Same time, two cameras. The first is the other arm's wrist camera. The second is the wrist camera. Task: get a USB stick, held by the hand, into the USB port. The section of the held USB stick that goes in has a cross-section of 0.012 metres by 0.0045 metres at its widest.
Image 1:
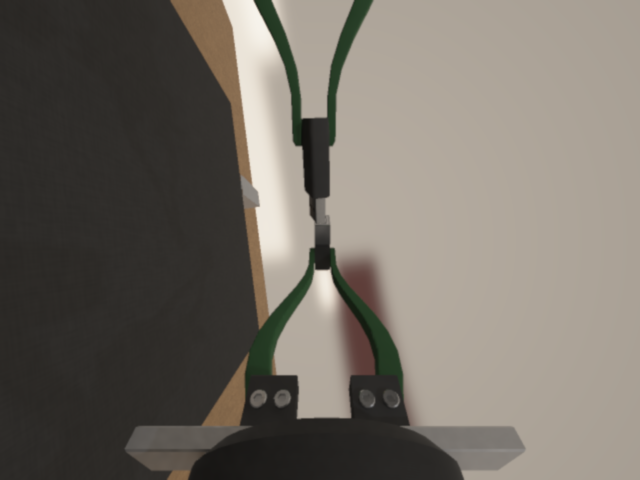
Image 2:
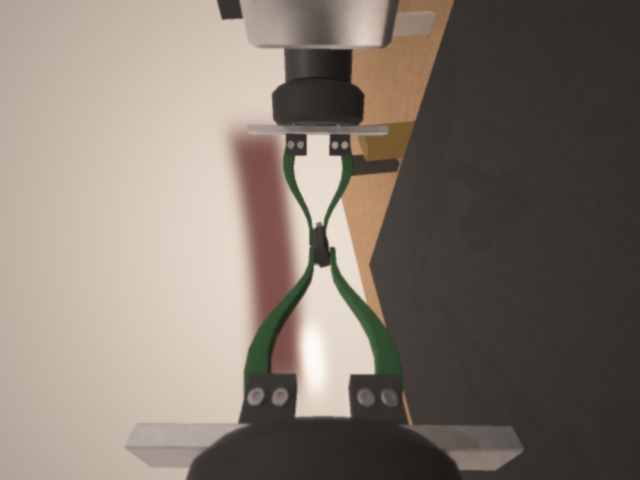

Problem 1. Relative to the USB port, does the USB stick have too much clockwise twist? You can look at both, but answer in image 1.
No.
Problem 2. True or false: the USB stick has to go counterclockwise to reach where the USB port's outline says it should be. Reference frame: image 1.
False.
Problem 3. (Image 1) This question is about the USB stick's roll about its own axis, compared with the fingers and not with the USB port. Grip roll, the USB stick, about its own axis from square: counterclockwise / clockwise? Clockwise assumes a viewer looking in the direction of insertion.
counterclockwise
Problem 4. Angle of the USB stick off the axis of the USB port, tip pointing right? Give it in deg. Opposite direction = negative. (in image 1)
+1
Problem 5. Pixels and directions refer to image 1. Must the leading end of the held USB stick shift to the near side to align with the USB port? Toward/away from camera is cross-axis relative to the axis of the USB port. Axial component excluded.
no
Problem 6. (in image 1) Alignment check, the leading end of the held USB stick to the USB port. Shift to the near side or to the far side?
far side
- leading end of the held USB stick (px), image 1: (317, 219)
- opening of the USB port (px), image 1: (322, 219)
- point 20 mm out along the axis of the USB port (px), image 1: (322, 187)
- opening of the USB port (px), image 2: (317, 258)
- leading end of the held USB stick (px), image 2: (320, 228)
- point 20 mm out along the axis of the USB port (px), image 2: (317, 270)
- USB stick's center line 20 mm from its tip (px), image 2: (321, 240)
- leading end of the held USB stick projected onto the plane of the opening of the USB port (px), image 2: (320, 221)
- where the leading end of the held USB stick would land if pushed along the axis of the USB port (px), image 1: (317, 246)
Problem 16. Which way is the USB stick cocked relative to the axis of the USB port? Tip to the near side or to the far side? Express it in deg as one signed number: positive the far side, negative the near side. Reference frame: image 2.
0
